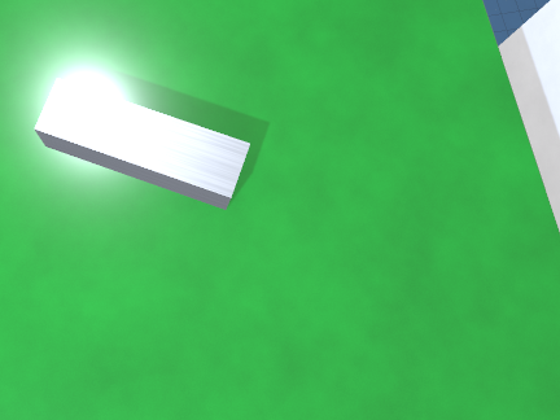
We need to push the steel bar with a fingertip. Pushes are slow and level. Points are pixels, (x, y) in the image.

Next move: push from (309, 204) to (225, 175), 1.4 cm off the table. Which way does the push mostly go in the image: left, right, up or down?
left

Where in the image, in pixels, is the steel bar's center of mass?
(143, 145)

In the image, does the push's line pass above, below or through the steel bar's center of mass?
Through it

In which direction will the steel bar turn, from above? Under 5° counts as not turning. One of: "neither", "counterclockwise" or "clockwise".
neither
